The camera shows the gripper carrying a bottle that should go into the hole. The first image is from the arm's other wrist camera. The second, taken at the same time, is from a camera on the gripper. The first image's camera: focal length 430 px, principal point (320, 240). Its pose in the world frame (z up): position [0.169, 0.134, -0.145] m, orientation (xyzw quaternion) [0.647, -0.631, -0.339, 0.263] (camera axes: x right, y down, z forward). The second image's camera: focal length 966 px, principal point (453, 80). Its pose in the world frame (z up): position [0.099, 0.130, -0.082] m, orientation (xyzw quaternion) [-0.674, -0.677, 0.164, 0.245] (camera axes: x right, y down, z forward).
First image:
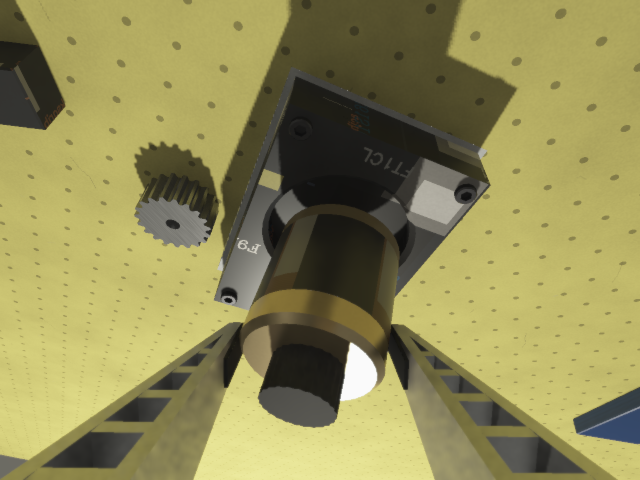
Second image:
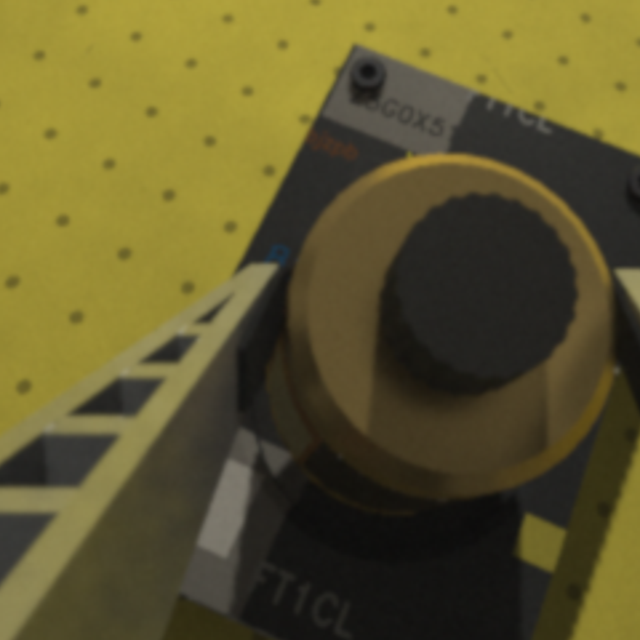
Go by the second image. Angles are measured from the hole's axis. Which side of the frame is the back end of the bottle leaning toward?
Right
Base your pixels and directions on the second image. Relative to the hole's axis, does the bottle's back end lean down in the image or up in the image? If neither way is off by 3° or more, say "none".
none
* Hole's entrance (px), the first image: (338, 238)
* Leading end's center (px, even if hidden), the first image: (340, 247)
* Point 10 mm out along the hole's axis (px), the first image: (337, 258)
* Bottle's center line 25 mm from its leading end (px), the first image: (325, 303)
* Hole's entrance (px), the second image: (401, 380)
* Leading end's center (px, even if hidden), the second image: (396, 375)
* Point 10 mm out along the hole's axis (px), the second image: (402, 370)
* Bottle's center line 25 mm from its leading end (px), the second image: (427, 344)
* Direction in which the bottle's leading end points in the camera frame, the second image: [-0.22, 0.44, 0.87]
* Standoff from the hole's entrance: 4.3 mm
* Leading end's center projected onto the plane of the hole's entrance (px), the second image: (396, 379)
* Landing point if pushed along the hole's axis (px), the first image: (340, 238)
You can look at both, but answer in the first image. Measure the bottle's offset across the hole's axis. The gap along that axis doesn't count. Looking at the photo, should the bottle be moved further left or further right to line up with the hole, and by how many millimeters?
Further left, 0.9 mm
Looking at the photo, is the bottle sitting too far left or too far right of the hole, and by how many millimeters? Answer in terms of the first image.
Too far right, 0.9 mm
